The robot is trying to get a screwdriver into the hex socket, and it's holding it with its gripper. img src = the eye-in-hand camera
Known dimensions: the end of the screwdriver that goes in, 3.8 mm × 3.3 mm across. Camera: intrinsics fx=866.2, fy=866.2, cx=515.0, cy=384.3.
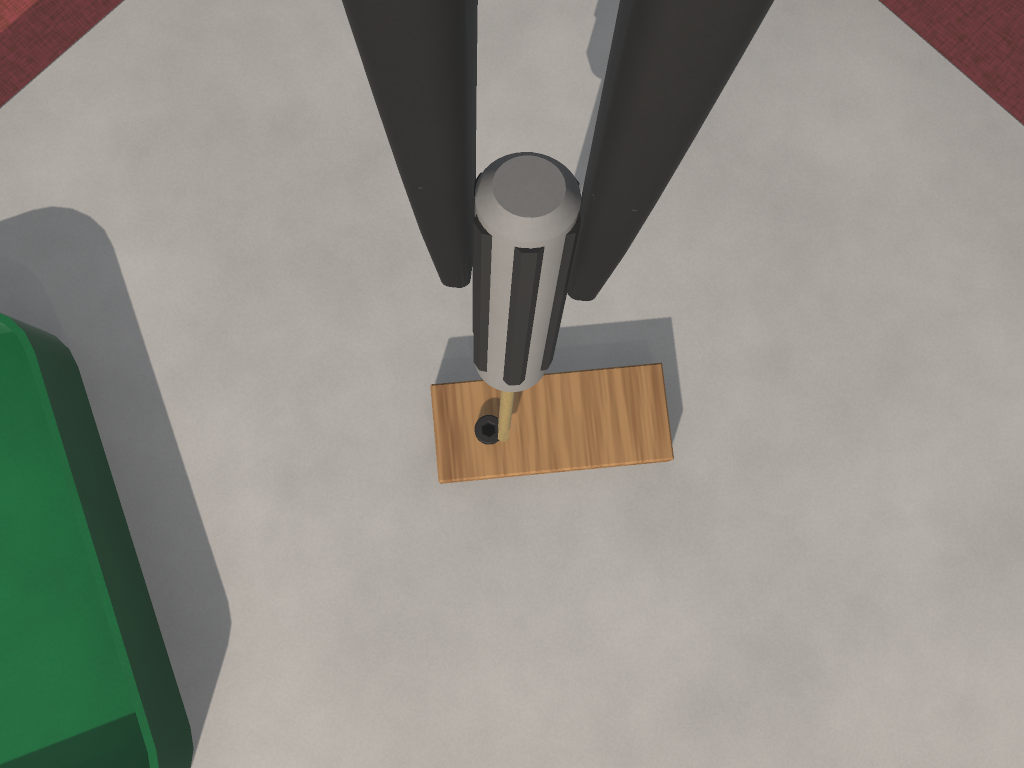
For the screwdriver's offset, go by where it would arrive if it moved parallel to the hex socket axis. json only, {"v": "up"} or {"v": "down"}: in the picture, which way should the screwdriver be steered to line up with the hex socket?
{"v": "up"}
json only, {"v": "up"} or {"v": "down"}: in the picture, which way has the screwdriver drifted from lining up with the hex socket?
{"v": "down"}
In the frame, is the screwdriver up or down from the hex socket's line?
It's down from the line in the frame.
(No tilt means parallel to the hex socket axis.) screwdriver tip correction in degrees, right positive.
2
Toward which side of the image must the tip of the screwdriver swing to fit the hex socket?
Right
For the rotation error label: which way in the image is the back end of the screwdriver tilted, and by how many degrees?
Right, 2°
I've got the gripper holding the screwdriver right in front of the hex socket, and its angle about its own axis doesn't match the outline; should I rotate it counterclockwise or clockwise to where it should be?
Rotate it 11° counterclockwise.
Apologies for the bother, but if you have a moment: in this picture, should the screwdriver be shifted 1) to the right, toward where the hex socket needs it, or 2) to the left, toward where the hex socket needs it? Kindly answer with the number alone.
2
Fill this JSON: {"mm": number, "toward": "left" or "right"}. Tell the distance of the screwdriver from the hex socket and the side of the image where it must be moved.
{"mm": 4.6, "toward": "left"}
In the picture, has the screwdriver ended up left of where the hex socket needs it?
No
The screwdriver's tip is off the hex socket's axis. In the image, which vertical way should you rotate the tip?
Up
